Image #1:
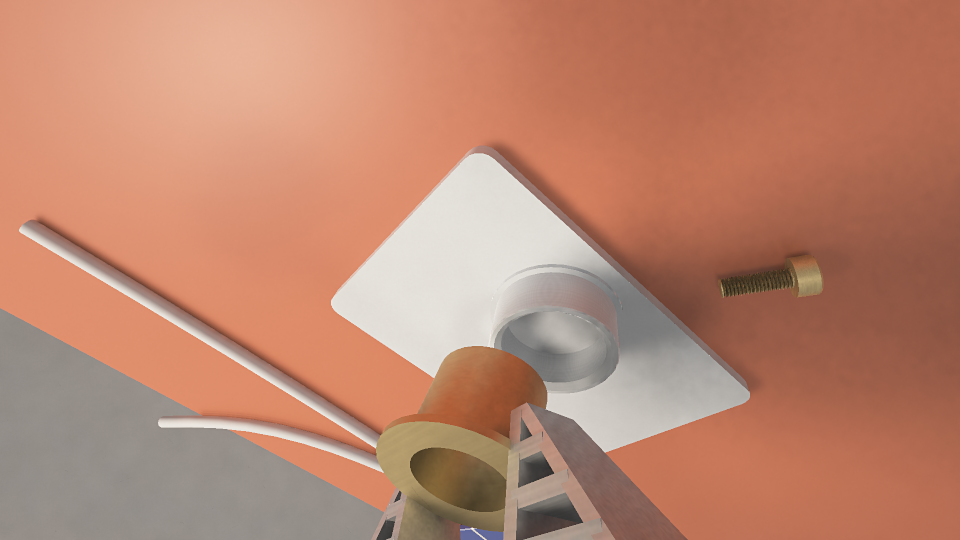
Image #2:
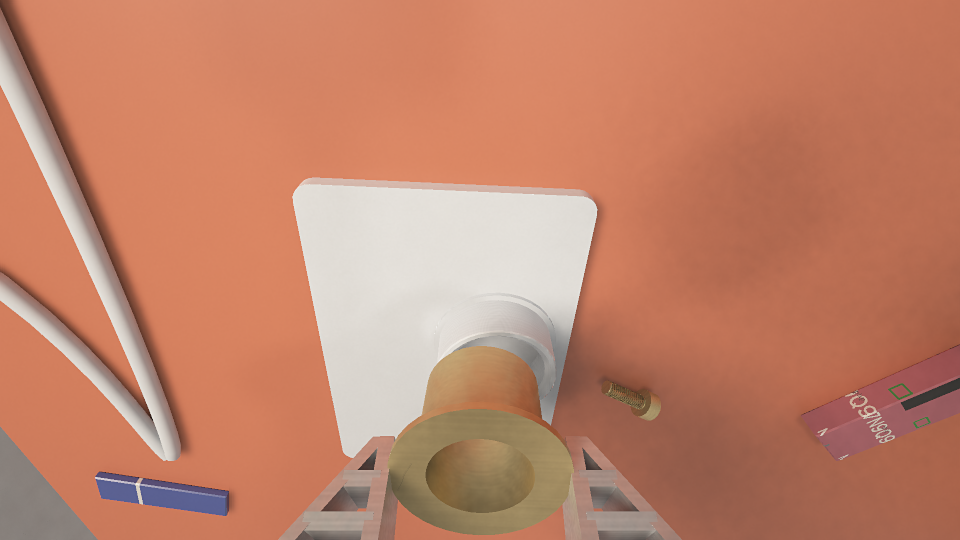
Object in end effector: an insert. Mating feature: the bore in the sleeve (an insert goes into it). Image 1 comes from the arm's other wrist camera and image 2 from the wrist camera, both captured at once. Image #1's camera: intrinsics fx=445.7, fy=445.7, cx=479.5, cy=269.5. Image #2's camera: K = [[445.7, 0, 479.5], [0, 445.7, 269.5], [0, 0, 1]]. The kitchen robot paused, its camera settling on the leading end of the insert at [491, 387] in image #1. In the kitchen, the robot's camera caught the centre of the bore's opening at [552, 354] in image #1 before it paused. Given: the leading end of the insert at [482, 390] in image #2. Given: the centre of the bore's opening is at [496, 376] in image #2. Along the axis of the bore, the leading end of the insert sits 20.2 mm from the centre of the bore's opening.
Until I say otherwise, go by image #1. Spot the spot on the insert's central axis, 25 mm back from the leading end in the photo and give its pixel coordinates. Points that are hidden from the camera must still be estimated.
[463, 470]
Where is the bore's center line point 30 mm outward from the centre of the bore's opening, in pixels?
[545, 441]
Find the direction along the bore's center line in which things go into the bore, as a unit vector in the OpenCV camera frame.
[0.18, -0.62, 0.77]
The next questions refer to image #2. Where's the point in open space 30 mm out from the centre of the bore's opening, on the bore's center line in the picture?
[500, 457]
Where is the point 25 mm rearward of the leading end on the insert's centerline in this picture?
[480, 467]
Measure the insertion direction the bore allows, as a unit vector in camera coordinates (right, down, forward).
[-0.01, -0.56, 0.83]
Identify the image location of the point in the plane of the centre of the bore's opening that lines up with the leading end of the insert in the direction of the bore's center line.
[481, 340]
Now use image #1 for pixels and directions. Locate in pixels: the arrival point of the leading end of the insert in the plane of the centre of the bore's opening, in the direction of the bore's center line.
[502, 333]
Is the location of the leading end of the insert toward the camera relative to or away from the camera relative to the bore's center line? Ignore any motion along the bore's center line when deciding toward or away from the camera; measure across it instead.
toward
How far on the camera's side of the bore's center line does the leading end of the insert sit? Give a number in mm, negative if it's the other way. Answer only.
+5.8
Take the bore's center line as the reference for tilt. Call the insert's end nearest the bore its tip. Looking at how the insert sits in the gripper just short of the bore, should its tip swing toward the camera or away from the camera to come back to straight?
Its tip should swing 3° toward the camera.
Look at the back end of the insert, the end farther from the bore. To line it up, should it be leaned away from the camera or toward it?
Away
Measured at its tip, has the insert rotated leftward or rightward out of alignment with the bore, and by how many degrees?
Rightward, 6°
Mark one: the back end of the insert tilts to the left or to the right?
left
